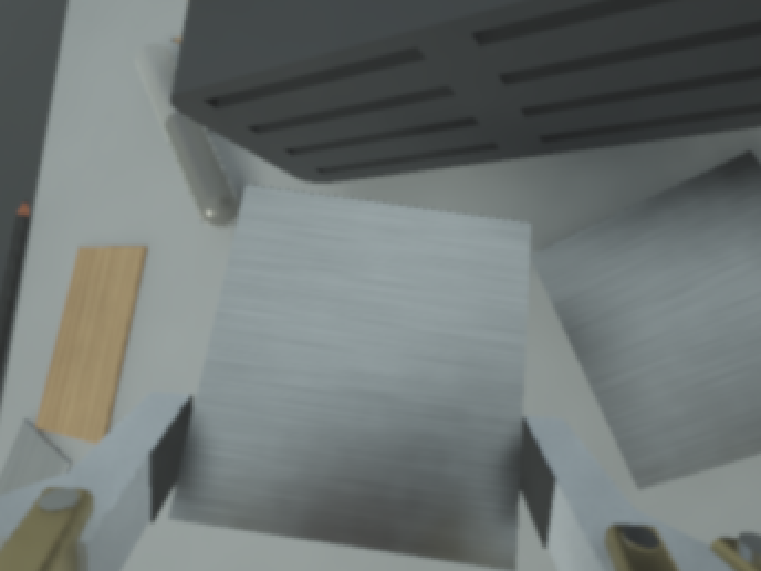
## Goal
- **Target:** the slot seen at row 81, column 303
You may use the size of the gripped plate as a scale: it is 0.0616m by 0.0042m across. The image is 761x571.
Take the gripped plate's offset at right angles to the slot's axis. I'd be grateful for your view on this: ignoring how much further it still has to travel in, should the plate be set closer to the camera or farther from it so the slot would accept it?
farther
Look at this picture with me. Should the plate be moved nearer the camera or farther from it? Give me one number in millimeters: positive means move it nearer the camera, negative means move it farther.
-6.8 mm
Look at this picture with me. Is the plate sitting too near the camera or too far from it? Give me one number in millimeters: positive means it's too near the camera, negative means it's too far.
+6.8 mm
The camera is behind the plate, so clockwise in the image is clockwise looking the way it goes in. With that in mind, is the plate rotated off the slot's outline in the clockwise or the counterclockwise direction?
It's rotated off in the clockwise direction.
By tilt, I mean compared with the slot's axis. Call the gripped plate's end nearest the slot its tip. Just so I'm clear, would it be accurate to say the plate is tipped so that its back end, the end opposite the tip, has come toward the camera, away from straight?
Yes
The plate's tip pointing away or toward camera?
away
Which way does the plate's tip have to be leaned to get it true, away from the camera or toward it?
Toward
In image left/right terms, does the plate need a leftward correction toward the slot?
Yes
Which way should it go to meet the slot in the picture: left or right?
Left
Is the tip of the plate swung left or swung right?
It's swung right.
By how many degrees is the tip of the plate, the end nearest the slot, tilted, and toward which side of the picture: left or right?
4° to the right
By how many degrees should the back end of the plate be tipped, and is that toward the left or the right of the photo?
4°, toward the right.
